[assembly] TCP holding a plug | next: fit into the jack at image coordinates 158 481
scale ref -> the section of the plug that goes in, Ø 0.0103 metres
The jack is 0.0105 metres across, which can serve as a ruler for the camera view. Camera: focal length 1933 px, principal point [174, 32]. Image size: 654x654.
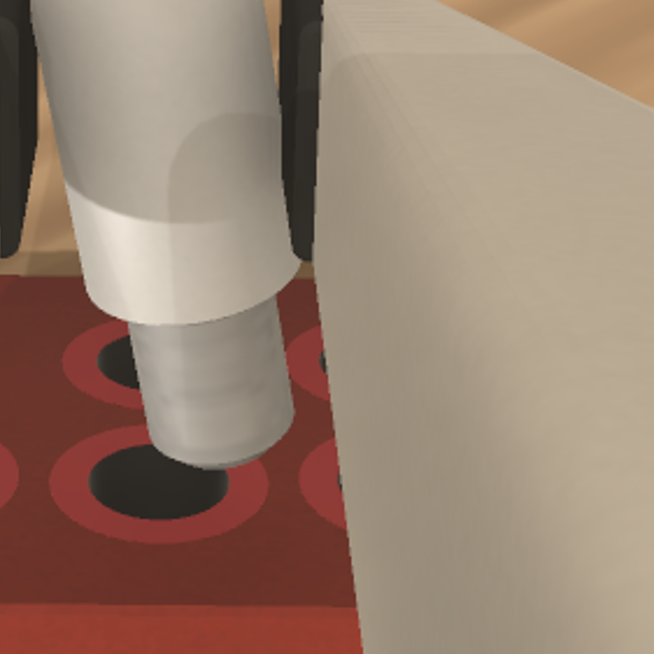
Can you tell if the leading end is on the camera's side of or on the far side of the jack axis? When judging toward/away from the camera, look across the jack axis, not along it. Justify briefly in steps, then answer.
Leading end at [224, 438], jack at [158, 481]
Gap along the axis ≈ 6.9 mm
Pushed straight in, it lands at [222, 523]
Its miss has a component of 41.1 px towards the camera
Scale that way ≈ 7.55 px/mm
Offset = 41.1 / 7.55 = 5.4 mm
Answer: Camera's side
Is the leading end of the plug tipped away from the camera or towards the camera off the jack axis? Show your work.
If it were straight, the plug would be seen about 60° from end-on
It's seen about 56° from end-on
Its tail end leans 60 - 56 = 4° towards the camera, so its leading end points away from the camera
Answer: Away
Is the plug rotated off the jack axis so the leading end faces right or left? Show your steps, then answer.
Leading end at [224, 438]
30 mm back along its center line: [155, 50]
If it were straight, that would be at [235, 33]
The difference has a component of 79.5 px left
At about 15.42 px/mm, that's 79.5 / 15.42 = 5.2 mm
Its tail end leans asin(5.2 / 30) = 10° that way, so its leading end points right
Answer: Right
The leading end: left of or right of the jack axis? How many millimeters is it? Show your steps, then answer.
Leading end at [224, 438], jack at [158, 481]
Gap along the axis ≈ 6.9 mm
Pushed straight in, it lands at [222, 523]
Its miss has a component of 64.3 px right
Scale that way ≈ 13.74 px/mm
Offset = 64.3 / 13.74 = 4.7 mm
Answer: Right, 4.7 mm
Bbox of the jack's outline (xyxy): [88, 444, 229, 520]
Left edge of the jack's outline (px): [88, 479]
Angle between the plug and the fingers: 86°
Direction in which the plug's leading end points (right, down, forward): [0.16, 0.91, 0.38]
